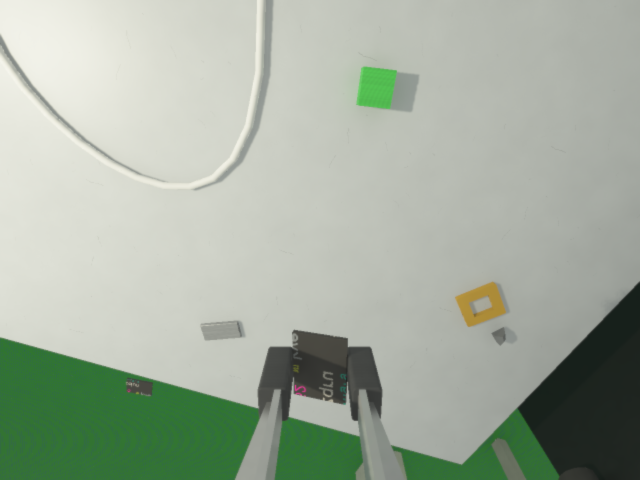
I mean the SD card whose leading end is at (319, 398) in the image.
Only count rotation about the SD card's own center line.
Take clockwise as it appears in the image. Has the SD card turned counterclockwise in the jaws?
No
